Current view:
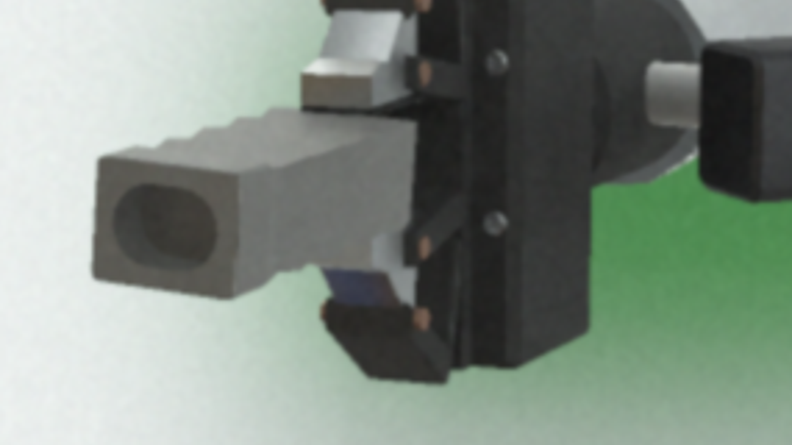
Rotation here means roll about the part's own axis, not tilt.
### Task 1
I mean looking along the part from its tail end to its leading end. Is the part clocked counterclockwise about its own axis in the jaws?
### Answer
yes

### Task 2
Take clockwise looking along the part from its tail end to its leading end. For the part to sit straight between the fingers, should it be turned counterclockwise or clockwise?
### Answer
clockwise

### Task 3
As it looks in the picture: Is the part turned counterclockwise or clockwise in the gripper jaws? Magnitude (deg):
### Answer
4° clockwise

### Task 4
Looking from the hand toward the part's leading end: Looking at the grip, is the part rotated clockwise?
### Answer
no
